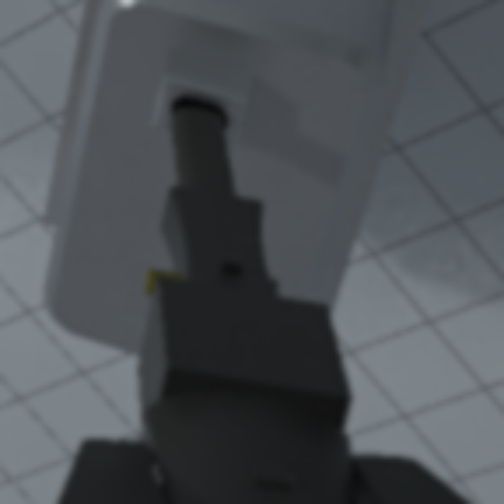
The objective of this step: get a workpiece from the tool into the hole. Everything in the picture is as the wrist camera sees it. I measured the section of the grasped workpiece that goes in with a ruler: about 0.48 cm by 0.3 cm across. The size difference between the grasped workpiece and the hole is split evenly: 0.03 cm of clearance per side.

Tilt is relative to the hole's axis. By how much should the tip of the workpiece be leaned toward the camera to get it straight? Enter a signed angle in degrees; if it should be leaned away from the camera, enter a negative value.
14°
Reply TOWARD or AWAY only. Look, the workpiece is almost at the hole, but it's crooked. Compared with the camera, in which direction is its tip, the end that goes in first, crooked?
AWAY
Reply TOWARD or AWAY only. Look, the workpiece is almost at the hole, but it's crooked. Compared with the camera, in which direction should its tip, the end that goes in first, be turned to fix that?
TOWARD
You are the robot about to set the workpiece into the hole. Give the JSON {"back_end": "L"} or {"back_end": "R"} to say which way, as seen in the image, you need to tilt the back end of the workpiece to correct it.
{"back_end": "L"}
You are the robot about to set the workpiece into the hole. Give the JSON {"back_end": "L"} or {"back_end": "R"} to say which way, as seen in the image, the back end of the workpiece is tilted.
{"back_end": "R"}
